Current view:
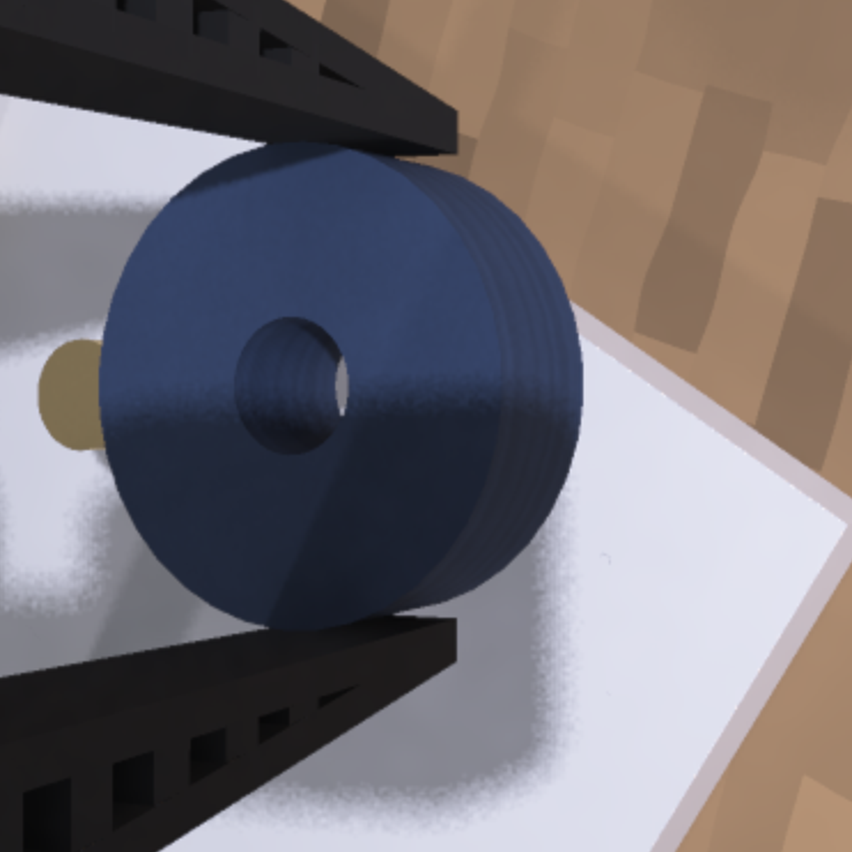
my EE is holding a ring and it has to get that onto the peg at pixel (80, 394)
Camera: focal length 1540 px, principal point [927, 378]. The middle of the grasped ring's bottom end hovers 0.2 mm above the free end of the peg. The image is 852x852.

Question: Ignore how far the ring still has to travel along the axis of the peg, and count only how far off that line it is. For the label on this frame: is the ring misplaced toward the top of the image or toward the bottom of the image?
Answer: Top
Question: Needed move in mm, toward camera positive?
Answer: -39.2 mm
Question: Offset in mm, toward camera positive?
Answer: 39.2 mm
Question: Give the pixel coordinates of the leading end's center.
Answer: [388, 386]
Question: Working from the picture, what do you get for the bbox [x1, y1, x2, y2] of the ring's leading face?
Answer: [208, 164, 584, 609]
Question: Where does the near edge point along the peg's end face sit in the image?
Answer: [124, 394]
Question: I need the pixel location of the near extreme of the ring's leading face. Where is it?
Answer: [585, 385]
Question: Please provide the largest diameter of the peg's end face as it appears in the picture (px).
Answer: 111
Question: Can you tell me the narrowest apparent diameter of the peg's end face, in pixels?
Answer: 87
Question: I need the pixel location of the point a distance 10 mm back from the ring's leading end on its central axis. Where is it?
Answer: [319, 385]
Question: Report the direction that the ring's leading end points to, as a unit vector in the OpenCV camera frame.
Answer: [0.31, 0.01, 0.95]
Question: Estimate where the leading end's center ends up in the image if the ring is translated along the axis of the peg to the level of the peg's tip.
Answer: [389, 386]
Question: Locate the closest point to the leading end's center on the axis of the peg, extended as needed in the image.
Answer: [79, 394]
